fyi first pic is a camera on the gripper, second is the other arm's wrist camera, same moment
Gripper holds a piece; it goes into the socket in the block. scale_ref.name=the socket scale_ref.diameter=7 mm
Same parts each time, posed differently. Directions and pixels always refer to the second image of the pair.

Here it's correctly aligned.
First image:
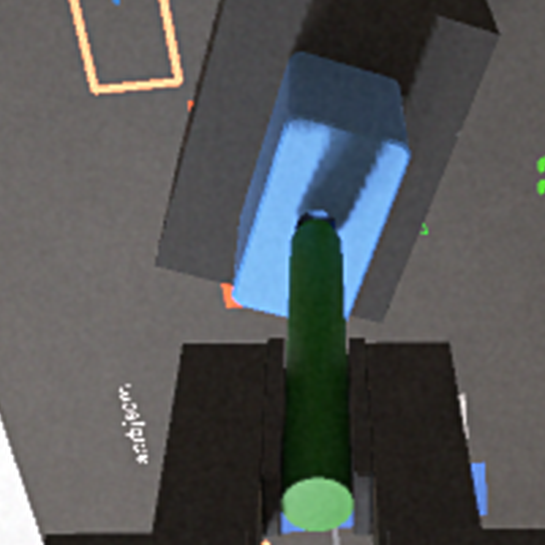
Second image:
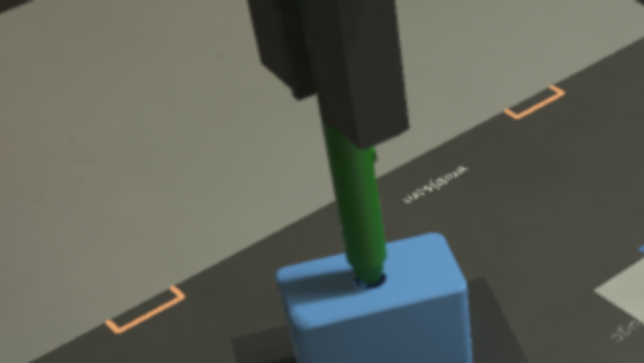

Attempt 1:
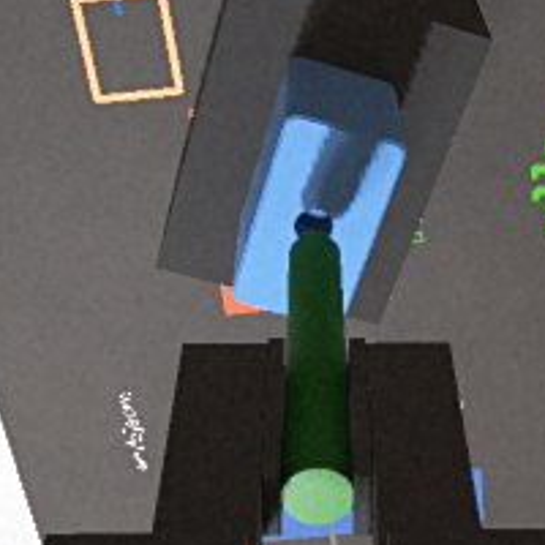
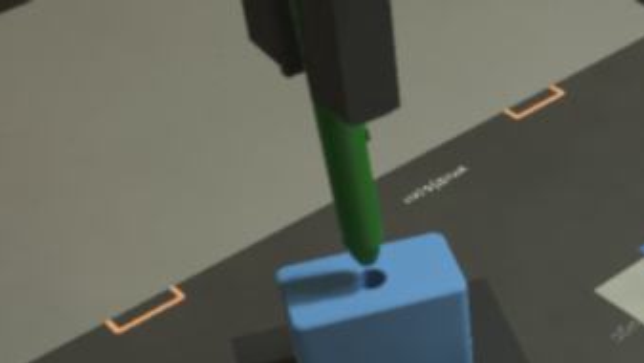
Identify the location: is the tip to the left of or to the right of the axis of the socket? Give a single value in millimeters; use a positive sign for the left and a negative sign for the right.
0.1
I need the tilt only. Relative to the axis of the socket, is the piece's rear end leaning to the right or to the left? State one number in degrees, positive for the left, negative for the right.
2
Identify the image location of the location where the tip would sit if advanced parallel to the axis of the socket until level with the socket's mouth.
[370, 278]

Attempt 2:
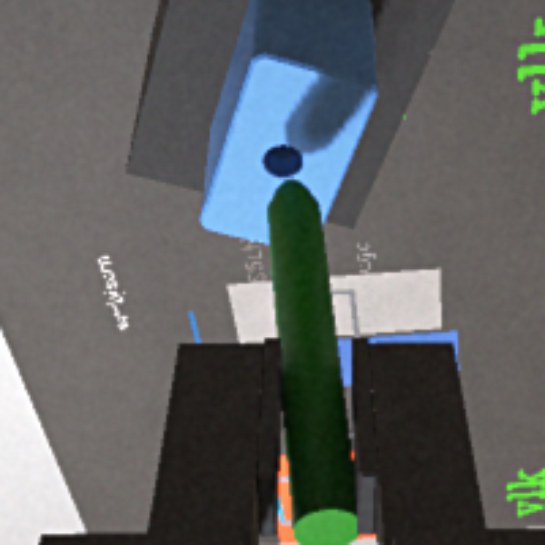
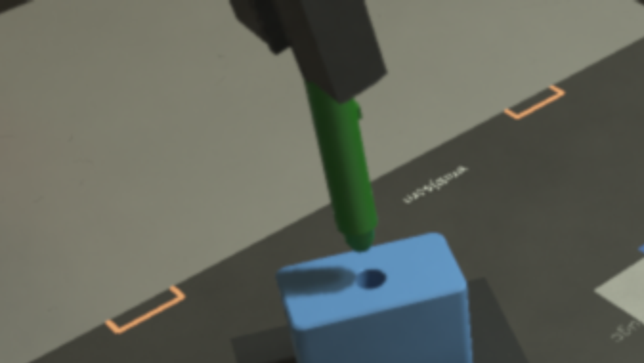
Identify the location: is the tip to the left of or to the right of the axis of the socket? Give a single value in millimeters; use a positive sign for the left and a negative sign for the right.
0.8
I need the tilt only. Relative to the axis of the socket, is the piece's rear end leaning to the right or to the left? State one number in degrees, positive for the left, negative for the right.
2
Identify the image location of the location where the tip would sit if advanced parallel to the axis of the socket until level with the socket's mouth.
[366, 275]

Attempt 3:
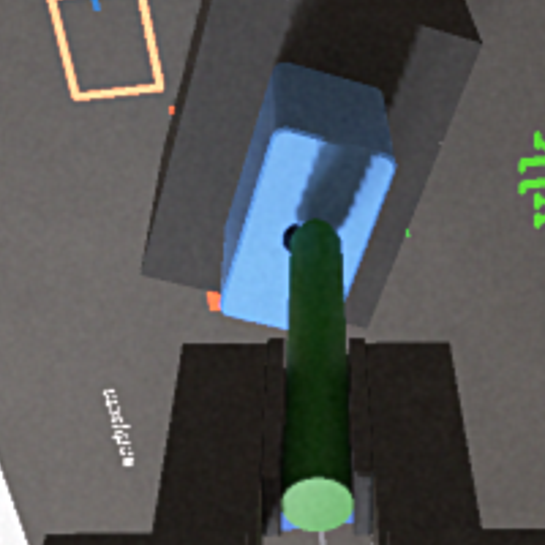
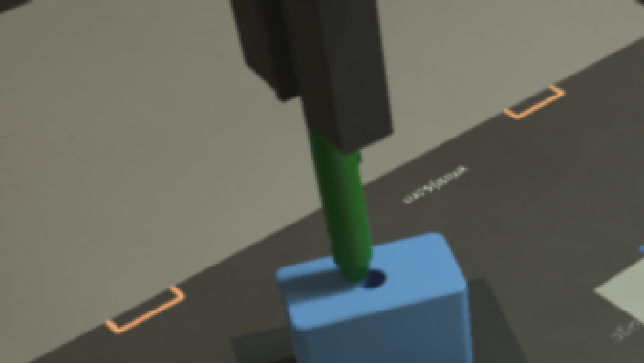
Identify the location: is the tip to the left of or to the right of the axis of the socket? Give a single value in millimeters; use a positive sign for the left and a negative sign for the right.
3.0
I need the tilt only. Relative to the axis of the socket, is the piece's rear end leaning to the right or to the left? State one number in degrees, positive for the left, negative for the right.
0
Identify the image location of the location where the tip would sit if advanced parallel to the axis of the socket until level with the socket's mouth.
[356, 277]
